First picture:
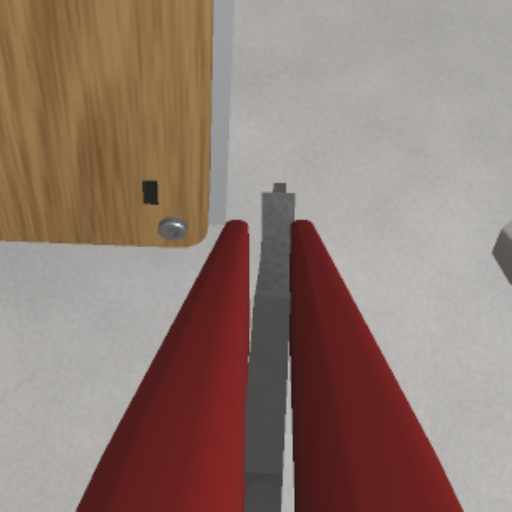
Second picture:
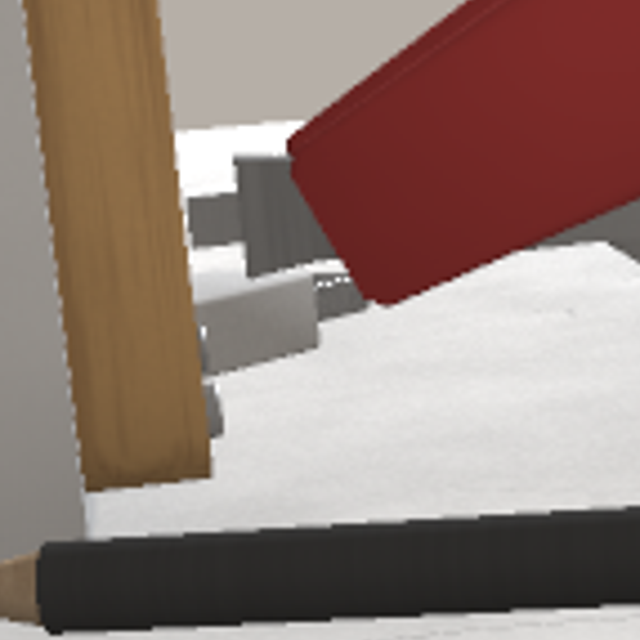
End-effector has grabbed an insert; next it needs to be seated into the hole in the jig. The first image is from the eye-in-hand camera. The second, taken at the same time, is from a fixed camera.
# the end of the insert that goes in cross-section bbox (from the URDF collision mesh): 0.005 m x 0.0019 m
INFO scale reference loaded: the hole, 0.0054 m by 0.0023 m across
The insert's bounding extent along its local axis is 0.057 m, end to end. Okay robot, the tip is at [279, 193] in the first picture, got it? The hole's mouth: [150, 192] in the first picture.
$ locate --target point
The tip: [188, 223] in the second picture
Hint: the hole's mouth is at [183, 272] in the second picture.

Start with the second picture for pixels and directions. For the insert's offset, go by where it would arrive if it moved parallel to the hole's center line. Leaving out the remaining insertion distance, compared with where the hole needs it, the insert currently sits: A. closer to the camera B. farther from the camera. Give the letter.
B

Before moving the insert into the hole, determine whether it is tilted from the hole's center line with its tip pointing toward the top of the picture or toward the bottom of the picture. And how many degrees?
0°

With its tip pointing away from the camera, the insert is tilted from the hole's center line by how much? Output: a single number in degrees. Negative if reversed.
3

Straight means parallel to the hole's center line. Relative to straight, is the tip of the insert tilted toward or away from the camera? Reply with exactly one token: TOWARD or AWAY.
AWAY
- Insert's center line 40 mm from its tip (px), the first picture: [265, 435]
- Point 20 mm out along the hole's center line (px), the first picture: [139, 301]
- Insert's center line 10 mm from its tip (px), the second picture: [288, 211]
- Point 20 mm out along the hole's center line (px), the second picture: [397, 245]
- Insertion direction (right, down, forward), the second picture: [-0.99, 0.12, 0.09]
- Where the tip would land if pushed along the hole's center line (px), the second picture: [175, 225]
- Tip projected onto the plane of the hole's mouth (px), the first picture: [279, 187]

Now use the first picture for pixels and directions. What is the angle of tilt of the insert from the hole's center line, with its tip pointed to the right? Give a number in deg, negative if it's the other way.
3

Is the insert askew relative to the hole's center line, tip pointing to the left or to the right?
Right
